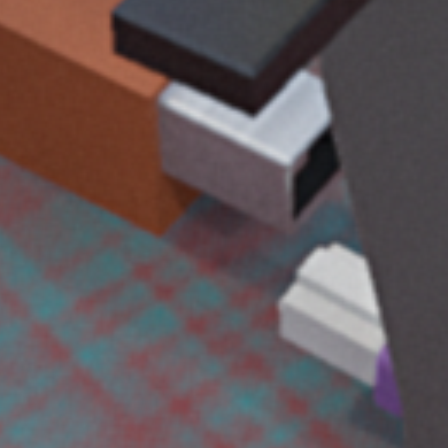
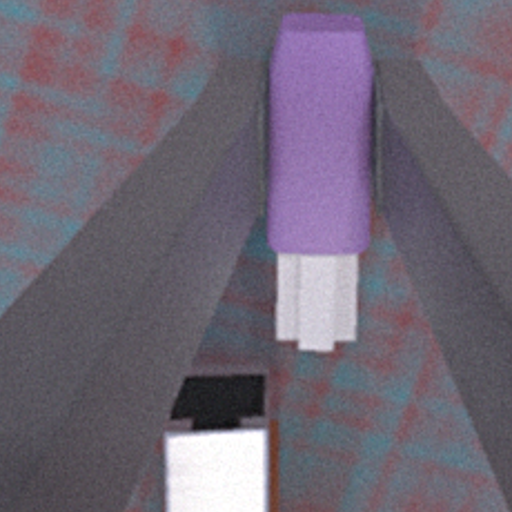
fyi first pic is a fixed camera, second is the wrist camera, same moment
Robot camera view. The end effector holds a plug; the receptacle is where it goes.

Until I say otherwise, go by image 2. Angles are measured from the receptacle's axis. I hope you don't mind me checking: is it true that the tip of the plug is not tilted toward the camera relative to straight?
No
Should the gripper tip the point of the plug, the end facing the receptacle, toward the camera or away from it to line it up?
Away from it
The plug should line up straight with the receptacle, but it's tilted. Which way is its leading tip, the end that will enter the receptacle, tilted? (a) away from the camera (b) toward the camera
b
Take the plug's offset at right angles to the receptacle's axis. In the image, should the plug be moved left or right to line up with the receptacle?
Left
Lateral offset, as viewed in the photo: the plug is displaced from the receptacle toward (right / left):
Right
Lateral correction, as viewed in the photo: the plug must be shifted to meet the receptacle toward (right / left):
Left
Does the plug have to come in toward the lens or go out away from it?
in
